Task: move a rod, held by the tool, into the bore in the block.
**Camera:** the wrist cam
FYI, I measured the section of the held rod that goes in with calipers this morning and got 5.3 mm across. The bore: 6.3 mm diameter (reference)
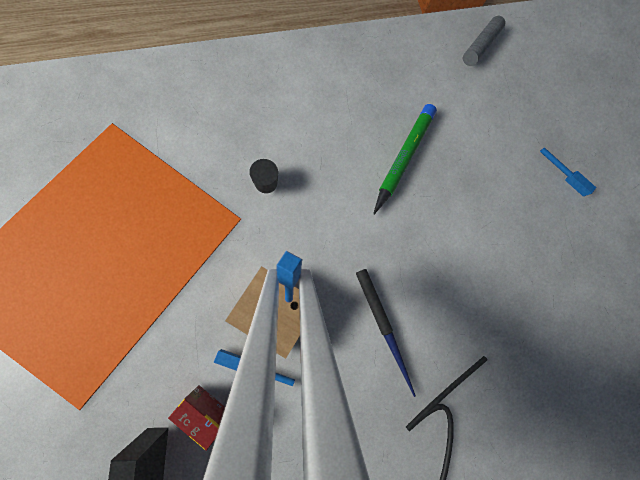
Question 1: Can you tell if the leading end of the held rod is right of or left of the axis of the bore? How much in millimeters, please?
4 mm left
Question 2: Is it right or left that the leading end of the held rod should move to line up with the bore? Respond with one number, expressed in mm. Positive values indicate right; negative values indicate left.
4
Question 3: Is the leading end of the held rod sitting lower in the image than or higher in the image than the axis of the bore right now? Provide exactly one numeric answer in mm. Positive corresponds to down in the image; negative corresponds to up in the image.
-5
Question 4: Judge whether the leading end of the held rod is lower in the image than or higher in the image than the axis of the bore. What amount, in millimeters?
5 mm higher
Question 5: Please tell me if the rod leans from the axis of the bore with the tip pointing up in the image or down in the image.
down
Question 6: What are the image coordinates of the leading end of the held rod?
(289, 298)
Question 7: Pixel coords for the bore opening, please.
(294, 305)
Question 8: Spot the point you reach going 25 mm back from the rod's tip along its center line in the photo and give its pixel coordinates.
(289, 287)
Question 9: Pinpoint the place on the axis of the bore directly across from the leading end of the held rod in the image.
(294, 305)
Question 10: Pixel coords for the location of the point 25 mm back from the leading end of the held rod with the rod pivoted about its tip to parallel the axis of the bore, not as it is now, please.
(288, 298)
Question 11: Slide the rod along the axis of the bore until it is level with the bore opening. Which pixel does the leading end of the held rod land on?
(289, 299)
